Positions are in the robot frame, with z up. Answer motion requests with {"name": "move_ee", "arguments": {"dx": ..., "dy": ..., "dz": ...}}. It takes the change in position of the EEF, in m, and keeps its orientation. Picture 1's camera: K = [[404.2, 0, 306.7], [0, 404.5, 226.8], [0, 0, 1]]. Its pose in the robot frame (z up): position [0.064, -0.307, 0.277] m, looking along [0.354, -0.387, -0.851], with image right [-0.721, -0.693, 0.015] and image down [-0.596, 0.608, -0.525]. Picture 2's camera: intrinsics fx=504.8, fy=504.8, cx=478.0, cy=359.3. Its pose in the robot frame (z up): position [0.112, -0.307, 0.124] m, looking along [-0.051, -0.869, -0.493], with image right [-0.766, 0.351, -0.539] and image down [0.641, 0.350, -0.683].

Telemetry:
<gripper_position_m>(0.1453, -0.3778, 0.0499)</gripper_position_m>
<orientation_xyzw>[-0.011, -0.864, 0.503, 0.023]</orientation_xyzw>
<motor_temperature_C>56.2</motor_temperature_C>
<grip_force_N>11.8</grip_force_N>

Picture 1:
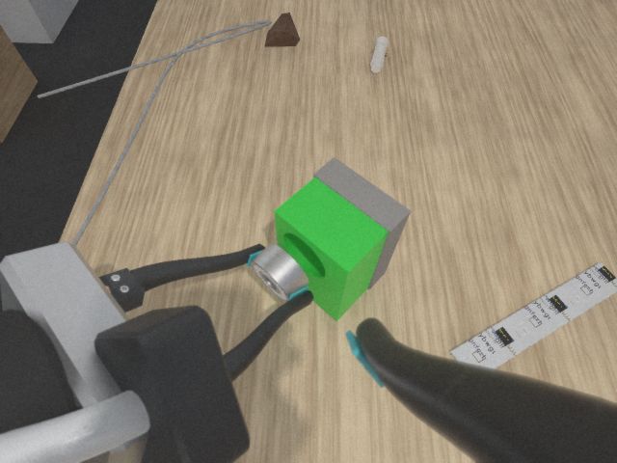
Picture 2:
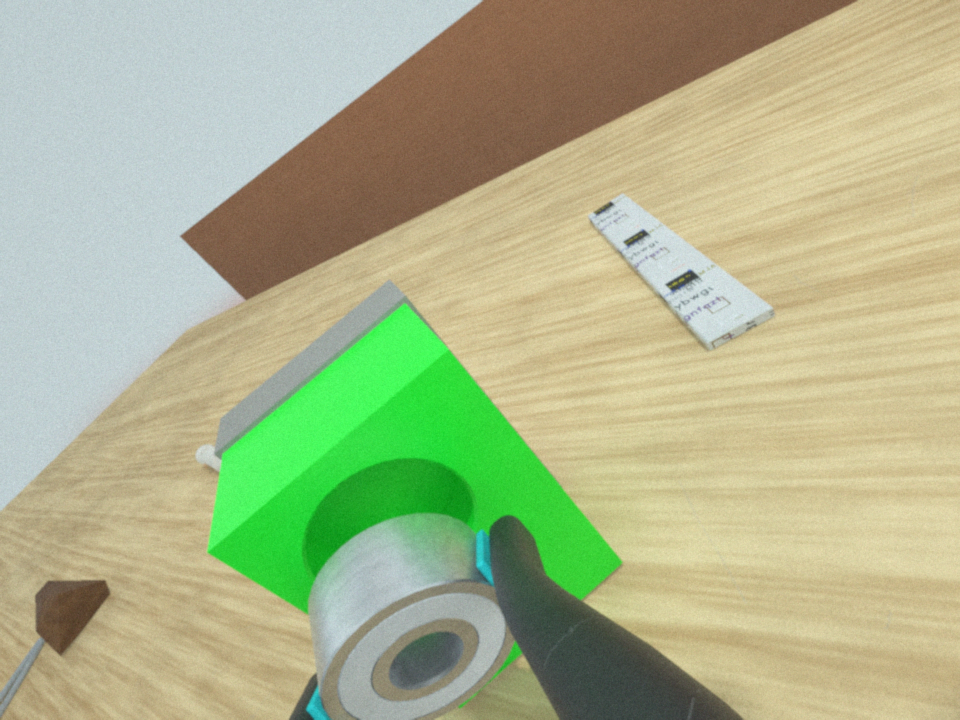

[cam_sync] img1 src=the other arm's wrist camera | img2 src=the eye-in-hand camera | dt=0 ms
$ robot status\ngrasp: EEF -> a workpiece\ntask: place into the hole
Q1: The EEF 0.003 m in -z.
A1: {"name": "move_ee", "arguments": {"dx": 0.0000, "dy": 0.0000, "dz": -0.0030}}
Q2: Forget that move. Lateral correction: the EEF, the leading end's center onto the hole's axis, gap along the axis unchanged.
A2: {"name": "move_ee", "arguments": {"dx": -0.0033, "dy": 0.0000, "dz": 0.0027}}
